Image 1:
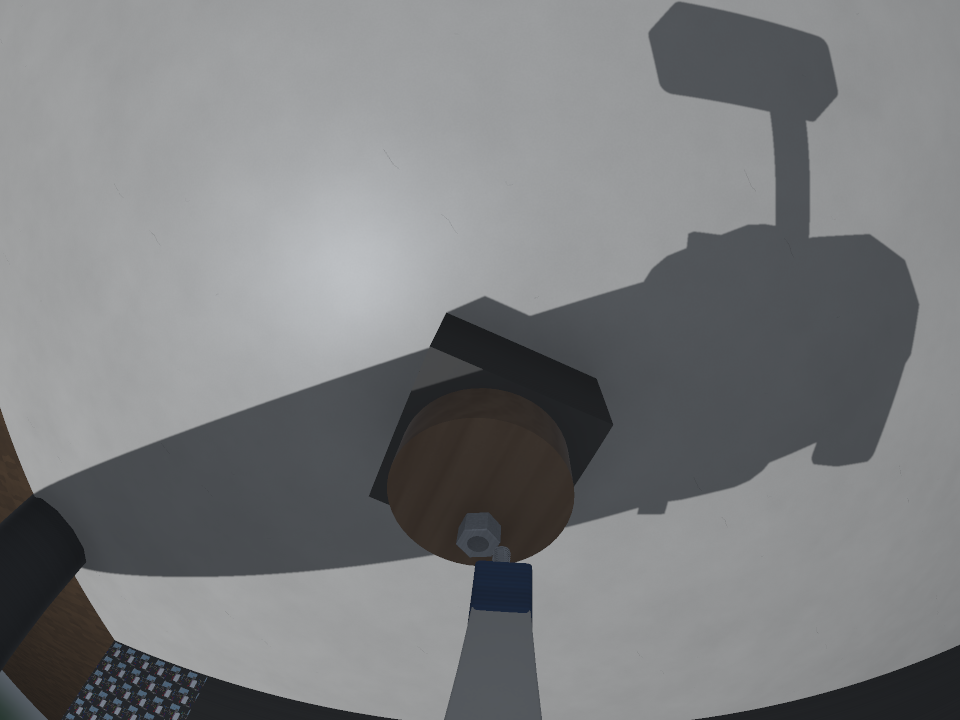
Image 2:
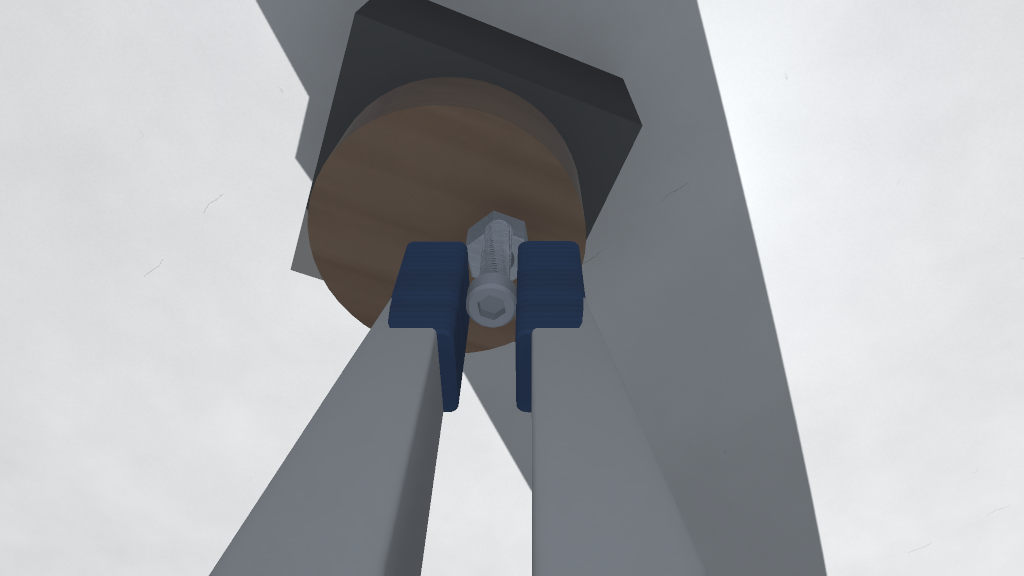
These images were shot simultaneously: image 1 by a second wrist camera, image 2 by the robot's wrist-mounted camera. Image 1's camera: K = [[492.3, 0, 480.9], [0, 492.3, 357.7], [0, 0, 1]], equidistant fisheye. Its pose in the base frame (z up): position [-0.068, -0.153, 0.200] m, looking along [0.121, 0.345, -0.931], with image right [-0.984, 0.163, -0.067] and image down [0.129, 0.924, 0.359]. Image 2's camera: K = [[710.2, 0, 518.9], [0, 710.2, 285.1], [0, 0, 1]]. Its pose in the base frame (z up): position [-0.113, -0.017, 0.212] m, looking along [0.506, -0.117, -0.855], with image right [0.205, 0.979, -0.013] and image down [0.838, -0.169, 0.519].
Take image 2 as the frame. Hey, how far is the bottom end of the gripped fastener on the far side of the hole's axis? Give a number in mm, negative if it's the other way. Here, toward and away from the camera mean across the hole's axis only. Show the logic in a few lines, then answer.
Image 2: tip at [498, 231], hole at [497, 259]
Image 1: tip at [501, 551], hole at [477, 544]
Let g be the gap along the axis, d the offset away from image 2's camera, and s the offset to the right in image 2
s ≈ -0.2 mm
In image 2 it looks -5.9 mm out along the axis: 0.49 g + 0.87 d = -5.9
In image 1 it looks 1.9 mm out along the axis: 0.68 g - 0.03 d + 0.73 s = 1.9
Solving: g = 2.6 mm, d = -8.3 mm
Final answer: -8.3
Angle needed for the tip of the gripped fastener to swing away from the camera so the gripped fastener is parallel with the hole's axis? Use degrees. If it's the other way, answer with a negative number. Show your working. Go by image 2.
If it were straight, the gripped fastener would be seen about 27° from end-on
It's seen about 27° from end-on
Its rear end leans 27 - 27 = 0°
Final answer: 0
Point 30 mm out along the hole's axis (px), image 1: [470, 610]
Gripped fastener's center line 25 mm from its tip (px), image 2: [493, 293]
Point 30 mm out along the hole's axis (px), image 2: [491, 337]
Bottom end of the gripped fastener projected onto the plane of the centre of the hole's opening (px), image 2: [499, 226]
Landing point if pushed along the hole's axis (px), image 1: [501, 546]
